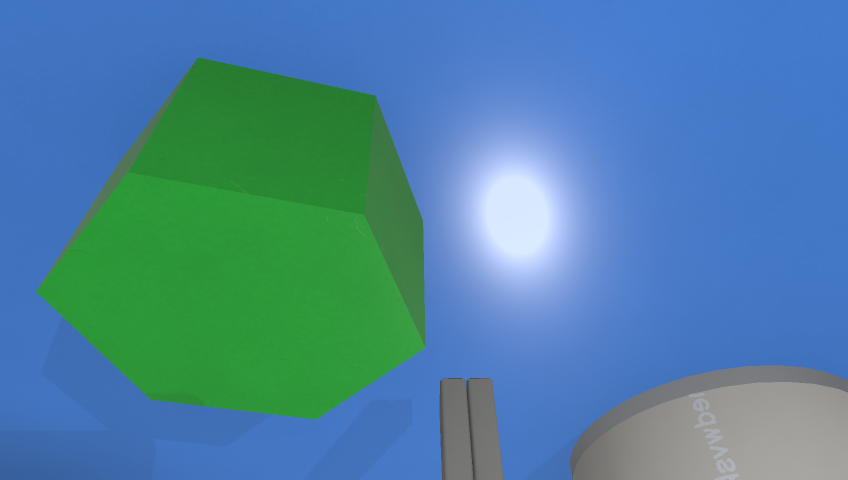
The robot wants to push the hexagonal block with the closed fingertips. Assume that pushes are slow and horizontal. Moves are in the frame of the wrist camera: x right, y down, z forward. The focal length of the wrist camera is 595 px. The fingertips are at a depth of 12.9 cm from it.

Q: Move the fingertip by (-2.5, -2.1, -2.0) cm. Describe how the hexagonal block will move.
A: It slides along with almost no turn.

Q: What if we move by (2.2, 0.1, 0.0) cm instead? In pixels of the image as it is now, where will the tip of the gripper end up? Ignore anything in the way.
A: (567, 395)

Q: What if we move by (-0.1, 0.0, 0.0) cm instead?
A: (460, 390)
